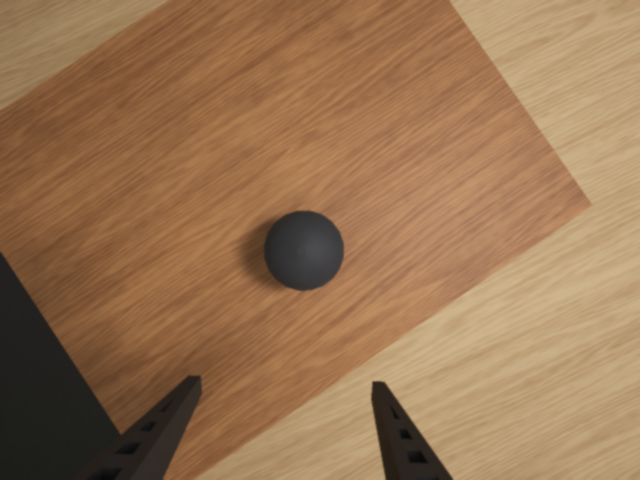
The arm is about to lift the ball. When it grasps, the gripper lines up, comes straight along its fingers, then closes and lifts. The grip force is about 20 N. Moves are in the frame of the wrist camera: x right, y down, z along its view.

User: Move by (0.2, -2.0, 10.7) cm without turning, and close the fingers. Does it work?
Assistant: No

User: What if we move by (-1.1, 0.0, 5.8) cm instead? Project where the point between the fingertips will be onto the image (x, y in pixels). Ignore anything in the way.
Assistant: (278, 336)

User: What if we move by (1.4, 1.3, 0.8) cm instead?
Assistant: (323, 410)
